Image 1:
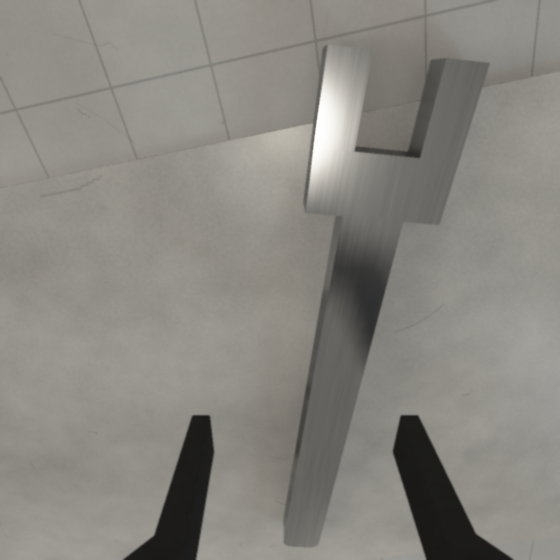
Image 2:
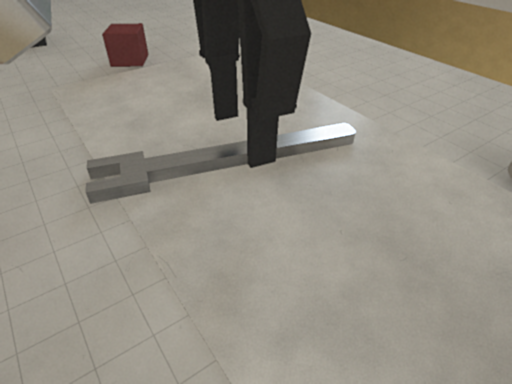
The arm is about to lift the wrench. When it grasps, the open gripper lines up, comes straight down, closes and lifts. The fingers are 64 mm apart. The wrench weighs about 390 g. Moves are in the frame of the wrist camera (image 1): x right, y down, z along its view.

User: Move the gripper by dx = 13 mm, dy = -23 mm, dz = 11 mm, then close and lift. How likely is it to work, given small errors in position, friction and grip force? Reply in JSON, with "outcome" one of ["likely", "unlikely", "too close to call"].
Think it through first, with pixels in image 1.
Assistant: Open fingertips: [252, 360] and [421, 360]
Their height above the table: 7 mm
Way in: clear.
The fingers overlap it by 4 mm from their tips.
Width at the pads: 19 mm
Once gripped, the pads press on it head-on.
Weight: about 390 g
Center of mass: [337, 359], 0 mm horizontally from the middle of where it's gripped
The pads can hold that.
Answer: {"outcome": "likely"}
